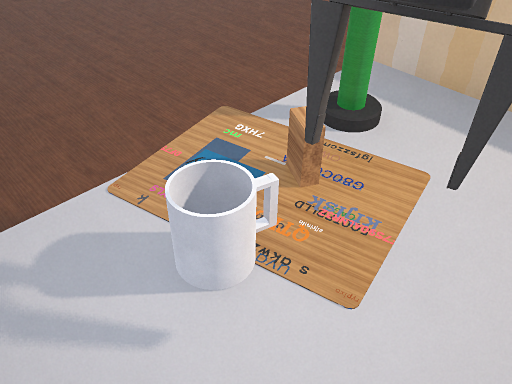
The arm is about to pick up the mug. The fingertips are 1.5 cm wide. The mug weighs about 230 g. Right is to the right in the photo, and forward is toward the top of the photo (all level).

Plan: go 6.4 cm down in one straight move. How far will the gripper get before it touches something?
All the way
